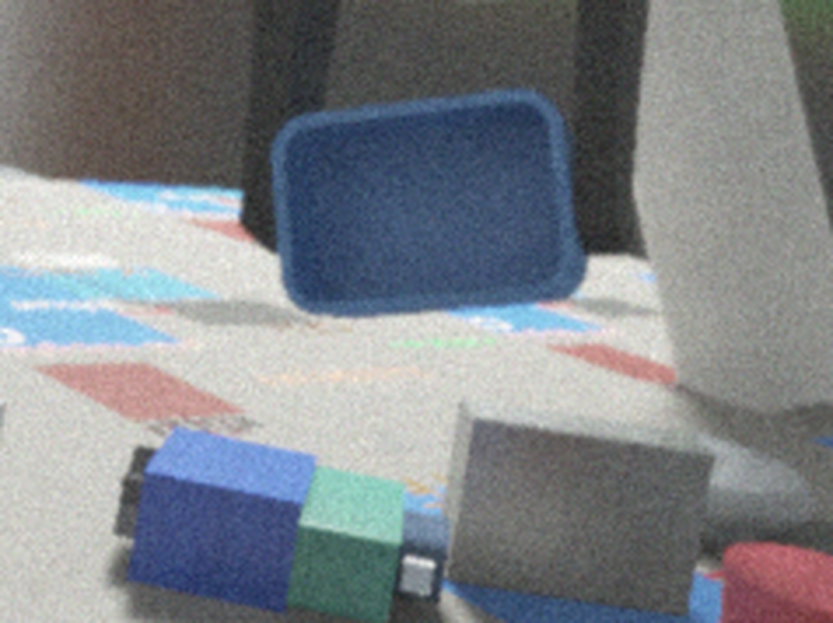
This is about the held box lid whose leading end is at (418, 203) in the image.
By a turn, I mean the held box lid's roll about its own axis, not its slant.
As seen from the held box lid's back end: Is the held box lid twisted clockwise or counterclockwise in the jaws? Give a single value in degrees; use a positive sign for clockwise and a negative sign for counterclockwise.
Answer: 6
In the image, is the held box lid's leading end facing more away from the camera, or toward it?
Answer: toward
